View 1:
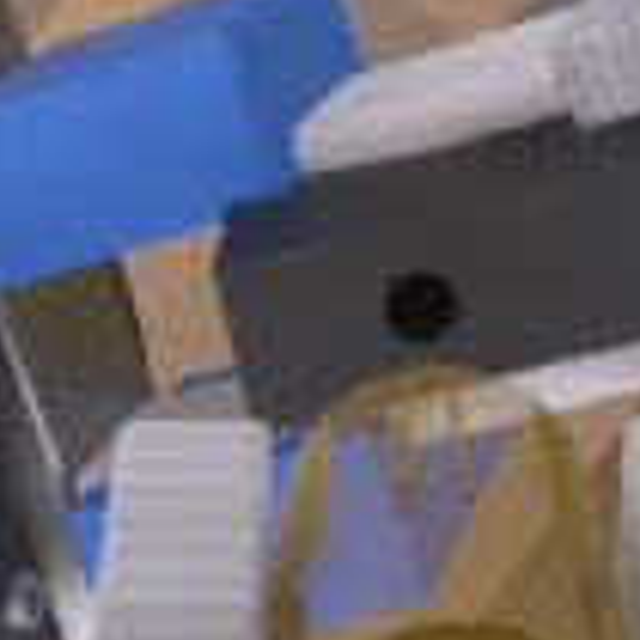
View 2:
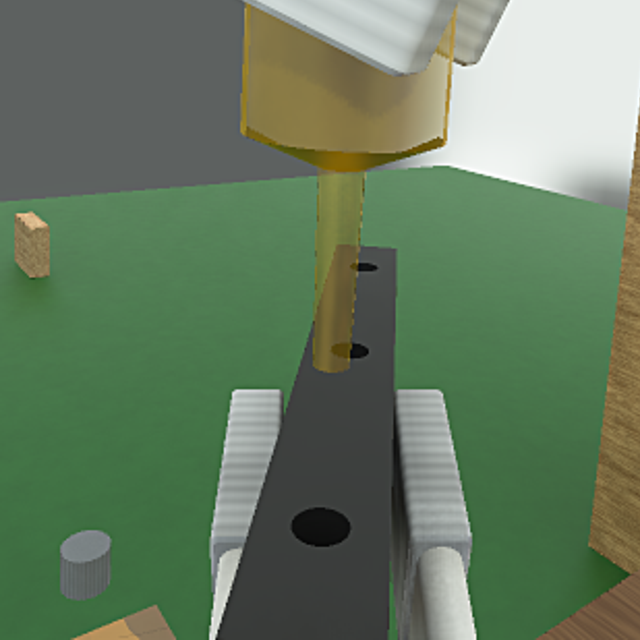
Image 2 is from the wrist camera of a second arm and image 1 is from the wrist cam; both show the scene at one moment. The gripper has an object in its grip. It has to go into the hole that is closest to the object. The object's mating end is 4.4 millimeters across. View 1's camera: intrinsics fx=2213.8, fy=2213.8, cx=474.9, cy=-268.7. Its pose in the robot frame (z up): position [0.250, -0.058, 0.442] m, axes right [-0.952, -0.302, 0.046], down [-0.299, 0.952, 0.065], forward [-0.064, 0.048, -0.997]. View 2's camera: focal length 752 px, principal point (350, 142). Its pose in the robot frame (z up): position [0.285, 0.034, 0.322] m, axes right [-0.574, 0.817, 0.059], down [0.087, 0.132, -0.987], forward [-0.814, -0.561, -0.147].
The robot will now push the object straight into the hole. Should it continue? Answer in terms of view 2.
Yes. It's lined up and straight, so push it straight in.
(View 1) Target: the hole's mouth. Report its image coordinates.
(420, 307)
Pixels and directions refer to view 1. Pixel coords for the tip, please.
(429, 386)
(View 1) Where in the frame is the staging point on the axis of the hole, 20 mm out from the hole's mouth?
(427, 401)
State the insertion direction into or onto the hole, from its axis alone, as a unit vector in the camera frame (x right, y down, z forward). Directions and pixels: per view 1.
[-0.05, -0.06, 1.00]
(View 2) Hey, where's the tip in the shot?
(330, 364)
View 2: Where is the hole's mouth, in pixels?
(320, 526)
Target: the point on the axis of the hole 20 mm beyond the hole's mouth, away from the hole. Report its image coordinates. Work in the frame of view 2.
(331, 335)
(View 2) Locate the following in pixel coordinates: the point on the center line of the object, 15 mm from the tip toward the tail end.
(339, 212)
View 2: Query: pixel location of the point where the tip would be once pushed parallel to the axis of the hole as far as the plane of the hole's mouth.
(321, 525)
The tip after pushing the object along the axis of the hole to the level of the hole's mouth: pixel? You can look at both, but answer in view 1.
(423, 308)
